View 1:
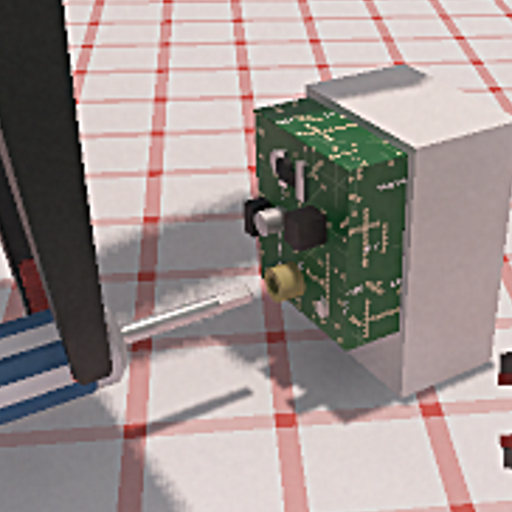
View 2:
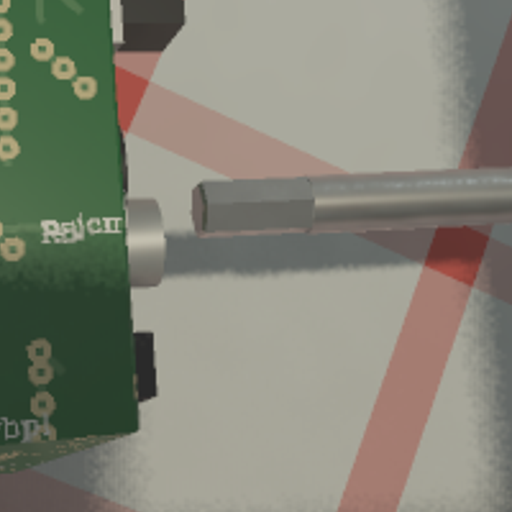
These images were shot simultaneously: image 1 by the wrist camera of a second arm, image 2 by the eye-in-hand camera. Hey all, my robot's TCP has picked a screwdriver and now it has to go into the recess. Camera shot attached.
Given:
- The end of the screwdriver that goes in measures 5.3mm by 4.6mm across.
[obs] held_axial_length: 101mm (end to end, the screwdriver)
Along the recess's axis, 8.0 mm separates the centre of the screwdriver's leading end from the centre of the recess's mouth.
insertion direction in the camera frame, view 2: [-0.93, 0.02, -0.36]
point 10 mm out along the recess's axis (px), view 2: x=218, y=207
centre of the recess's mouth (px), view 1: x=273, y=286

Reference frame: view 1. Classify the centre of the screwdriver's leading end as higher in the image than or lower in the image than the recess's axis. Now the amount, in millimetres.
0 mm
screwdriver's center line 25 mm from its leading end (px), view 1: x=166, y=320
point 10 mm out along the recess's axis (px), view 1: x=242, y=296
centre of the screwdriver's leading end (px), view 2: x=197, y=209
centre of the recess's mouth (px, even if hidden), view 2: x=105, y=212

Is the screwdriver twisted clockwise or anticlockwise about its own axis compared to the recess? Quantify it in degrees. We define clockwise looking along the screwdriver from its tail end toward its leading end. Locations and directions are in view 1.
0°
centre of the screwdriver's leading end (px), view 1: x=248, y=293
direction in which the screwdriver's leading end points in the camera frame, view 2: [-0.93, 0.02, -0.36]

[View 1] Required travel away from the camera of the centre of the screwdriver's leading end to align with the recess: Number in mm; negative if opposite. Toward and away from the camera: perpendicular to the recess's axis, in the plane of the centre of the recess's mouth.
0
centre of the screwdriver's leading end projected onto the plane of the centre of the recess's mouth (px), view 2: x=106, y=214
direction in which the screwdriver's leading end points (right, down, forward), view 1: [0.82, -0.32, 0.47]
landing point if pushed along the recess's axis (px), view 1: x=273, y=285
